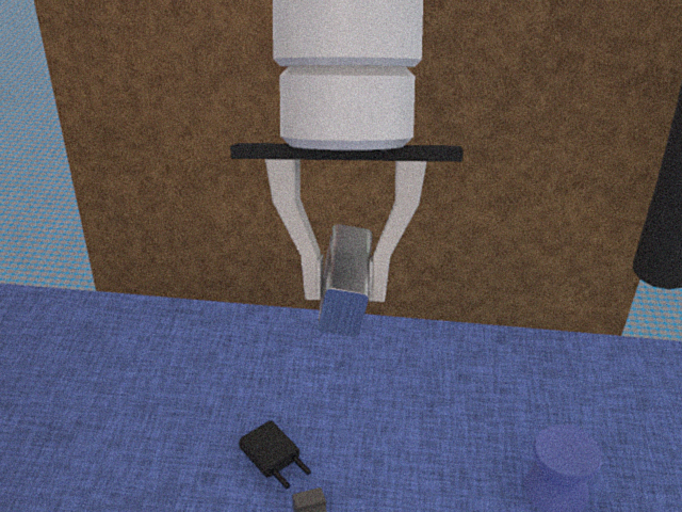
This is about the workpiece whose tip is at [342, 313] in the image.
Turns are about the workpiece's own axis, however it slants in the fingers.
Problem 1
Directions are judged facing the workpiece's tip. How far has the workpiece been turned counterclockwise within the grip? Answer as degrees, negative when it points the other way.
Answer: -12
